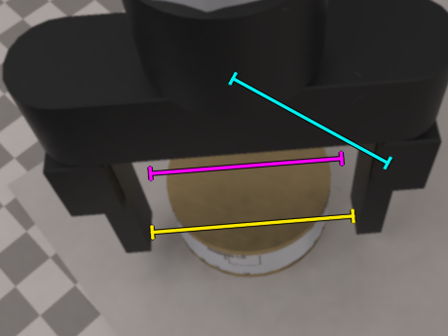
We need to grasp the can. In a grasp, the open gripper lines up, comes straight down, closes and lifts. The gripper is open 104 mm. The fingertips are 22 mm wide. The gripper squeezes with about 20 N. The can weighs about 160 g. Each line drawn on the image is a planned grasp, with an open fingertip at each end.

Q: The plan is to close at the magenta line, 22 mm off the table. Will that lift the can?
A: Yes.
